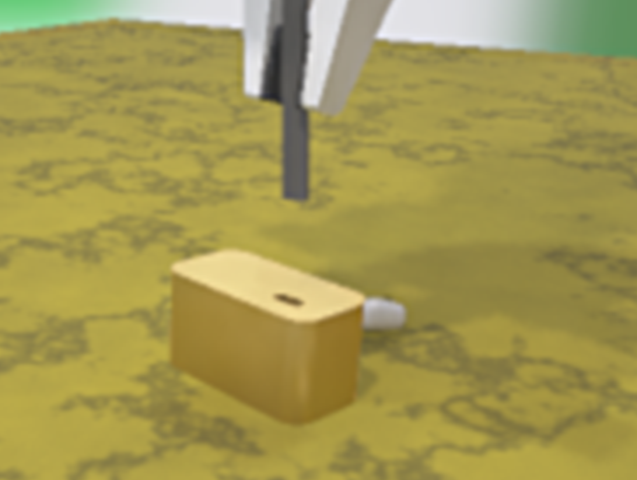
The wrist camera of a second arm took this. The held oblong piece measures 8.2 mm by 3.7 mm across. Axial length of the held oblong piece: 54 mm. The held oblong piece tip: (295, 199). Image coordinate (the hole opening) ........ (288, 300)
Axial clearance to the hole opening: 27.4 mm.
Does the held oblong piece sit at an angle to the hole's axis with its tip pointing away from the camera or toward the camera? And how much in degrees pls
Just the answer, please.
4° toward
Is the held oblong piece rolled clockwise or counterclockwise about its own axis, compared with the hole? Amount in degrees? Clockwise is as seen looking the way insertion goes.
Hard to tell from this view: probably between 13° clockwise and 38° counterclockwise. A closer look or another angle would help.
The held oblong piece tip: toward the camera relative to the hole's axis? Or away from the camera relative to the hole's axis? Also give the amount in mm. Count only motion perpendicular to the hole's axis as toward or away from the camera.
Unclear from this view: somewhere between 2 mm toward and 9 mm away. A closer look or another angle would help.
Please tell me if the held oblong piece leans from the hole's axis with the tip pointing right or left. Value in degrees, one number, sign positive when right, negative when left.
4
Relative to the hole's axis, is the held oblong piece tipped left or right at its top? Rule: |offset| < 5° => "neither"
neither
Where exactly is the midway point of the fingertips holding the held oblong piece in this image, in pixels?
(290, 106)
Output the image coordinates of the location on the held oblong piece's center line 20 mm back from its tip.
(295, 120)
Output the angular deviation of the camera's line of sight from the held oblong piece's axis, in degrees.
79
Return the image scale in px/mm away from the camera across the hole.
1.4
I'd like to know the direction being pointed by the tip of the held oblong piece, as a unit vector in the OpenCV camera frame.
[0.02, 0.97, 0.23]
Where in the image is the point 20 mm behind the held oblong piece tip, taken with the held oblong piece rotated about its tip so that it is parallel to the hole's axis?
(300, 121)
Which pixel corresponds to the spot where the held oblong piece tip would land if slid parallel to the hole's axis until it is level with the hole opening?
(289, 299)
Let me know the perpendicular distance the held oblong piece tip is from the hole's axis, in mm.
0
